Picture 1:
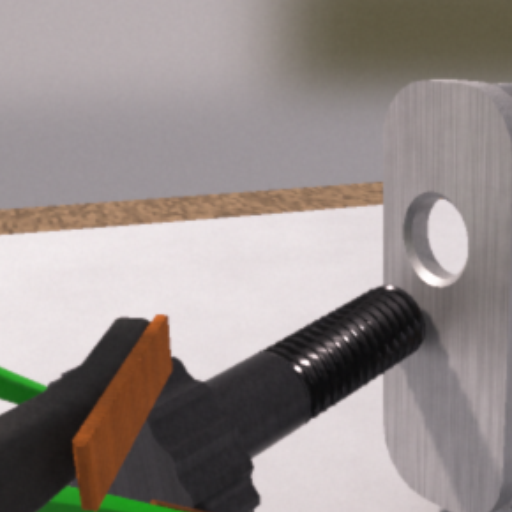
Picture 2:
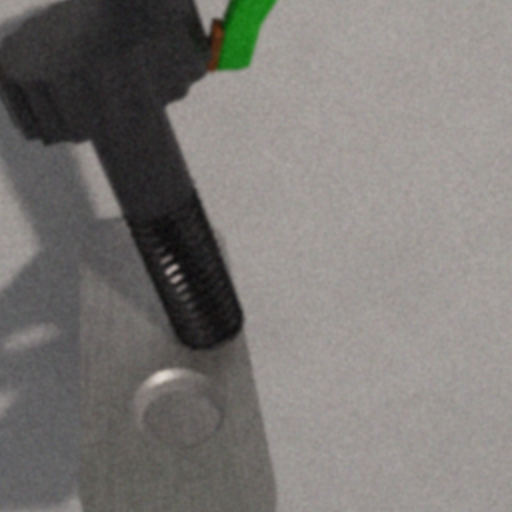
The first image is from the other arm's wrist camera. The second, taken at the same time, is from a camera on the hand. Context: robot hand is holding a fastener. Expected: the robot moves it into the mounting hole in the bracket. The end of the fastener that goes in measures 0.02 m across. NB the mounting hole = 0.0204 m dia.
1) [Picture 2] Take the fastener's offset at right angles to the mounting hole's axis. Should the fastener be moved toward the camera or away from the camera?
toward the camera
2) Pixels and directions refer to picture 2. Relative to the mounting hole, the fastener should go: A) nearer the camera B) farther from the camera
A
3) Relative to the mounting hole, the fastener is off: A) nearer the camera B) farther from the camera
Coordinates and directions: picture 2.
B
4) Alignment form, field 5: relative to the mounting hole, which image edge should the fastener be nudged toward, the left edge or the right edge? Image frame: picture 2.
Left edge
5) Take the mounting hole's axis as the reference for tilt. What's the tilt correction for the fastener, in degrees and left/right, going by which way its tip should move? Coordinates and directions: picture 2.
14° left
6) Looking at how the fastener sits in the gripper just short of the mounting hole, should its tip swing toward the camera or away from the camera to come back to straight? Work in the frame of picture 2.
Its tip should swing 6° away from the camera.
